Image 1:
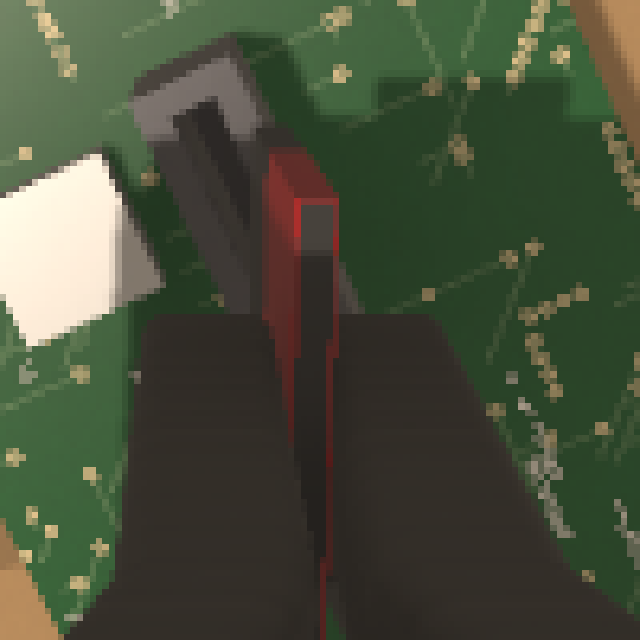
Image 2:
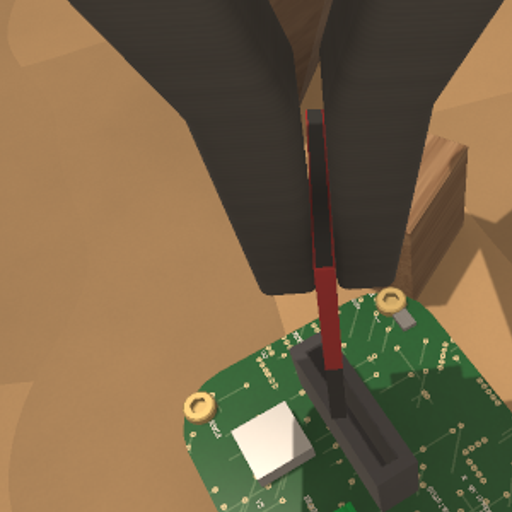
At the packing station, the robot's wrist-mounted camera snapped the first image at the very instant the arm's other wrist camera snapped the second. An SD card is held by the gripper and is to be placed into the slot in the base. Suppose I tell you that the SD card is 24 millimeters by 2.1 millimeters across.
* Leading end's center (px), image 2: [333, 344]
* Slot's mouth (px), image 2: [349, 402]
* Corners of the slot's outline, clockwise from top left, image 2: [306, 352], [320, 344], [396, 456], [382, 466]
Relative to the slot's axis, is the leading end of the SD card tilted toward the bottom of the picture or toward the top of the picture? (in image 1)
Down
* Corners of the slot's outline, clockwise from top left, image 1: [175, 119], [212, 102], [365, 425], [329, 441]
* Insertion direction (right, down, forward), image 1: [0.07, -0.26, 0.96]
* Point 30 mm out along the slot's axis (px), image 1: [272, 380]
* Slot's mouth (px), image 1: [271, 274]
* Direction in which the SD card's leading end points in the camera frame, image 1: [0.00, -0.23, 0.97]
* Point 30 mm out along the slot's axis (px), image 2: [326, 300]
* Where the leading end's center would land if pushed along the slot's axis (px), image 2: [346, 398]
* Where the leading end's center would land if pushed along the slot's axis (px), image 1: [265, 263]
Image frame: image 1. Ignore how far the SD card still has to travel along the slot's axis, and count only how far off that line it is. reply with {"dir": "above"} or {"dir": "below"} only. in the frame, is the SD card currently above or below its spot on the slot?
{"dir": "above"}
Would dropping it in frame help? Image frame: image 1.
Yes
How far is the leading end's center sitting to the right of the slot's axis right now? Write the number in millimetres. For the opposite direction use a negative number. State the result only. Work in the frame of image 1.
-0.5
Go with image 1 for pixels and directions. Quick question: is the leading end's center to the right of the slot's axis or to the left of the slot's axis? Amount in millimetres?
0.5 mm left
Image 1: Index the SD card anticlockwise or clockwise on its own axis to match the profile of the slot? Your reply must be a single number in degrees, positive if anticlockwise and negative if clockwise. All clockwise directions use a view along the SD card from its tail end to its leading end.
26
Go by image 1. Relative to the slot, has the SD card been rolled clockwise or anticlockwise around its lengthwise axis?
Clockwise
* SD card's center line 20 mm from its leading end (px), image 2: [325, 254]
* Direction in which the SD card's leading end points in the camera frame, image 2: [0.00, 0.57, 0.82]
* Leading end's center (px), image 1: [264, 320]
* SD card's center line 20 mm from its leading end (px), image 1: [291, 388]
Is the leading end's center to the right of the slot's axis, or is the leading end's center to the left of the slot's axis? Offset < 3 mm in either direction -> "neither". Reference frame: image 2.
neither
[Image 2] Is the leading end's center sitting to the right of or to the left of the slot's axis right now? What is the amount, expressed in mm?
0.4 mm left
